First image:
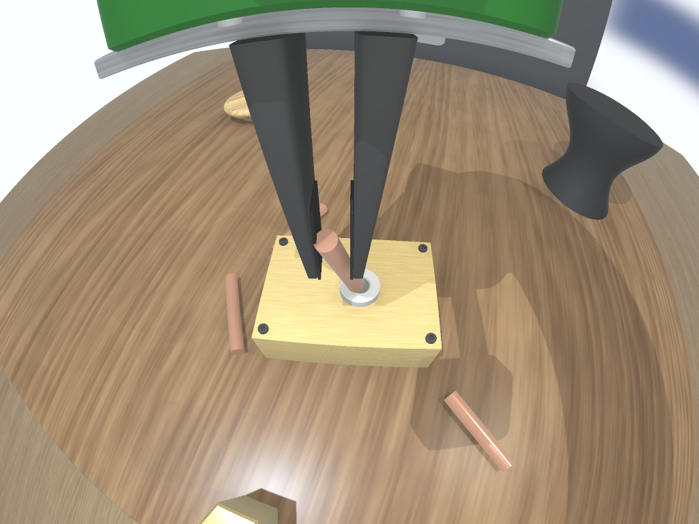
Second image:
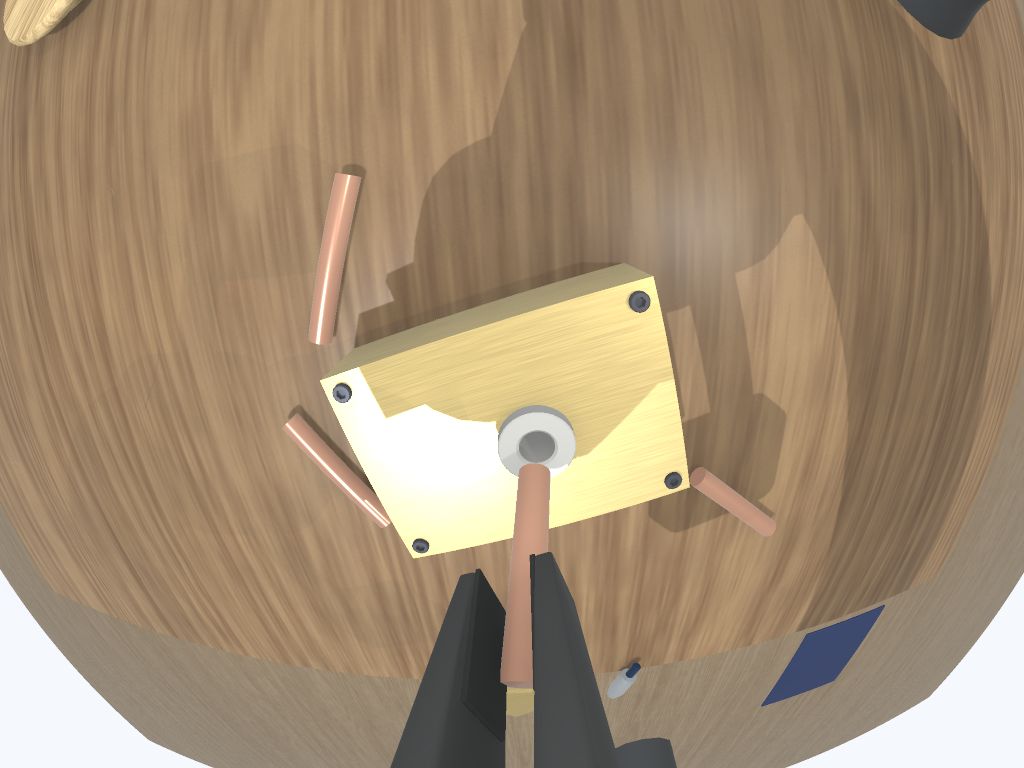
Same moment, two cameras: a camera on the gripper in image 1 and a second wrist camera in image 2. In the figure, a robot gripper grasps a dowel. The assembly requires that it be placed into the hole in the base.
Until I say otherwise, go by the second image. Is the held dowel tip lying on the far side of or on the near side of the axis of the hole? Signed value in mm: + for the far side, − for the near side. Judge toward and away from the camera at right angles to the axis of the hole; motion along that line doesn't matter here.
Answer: 4
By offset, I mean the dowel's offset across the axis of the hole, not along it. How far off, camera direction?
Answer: 4 mm too far from the camera.
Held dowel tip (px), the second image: (534, 473)
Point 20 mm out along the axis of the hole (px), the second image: (541, 489)
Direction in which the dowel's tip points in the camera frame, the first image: [0.20, 0.33, 0.92]
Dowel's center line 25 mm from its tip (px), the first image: (345, 269)
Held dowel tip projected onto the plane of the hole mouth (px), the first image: (355, 290)
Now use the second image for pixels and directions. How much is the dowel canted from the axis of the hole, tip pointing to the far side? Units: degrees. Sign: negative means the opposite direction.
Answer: -19.4
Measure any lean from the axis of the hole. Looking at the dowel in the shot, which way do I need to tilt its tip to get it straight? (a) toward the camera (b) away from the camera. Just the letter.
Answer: b
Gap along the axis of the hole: 6 mm
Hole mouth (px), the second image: (537, 448)
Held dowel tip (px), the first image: (355, 284)
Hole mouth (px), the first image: (360, 284)
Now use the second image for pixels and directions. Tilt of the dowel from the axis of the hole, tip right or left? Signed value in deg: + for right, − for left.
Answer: 6.9
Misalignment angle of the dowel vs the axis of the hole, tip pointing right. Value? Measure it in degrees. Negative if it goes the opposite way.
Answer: 6.9
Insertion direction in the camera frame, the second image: [0.00, -0.37, 0.93]
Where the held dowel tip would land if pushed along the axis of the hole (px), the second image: (533, 462)
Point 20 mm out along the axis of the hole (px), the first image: (361, 261)
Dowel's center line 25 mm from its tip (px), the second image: (529, 554)
